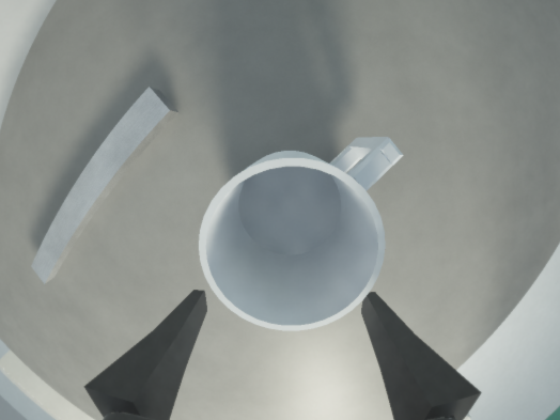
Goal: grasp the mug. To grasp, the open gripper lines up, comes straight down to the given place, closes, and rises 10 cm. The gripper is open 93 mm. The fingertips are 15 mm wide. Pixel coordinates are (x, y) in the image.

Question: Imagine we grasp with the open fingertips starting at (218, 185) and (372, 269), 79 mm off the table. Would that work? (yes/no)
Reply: yes
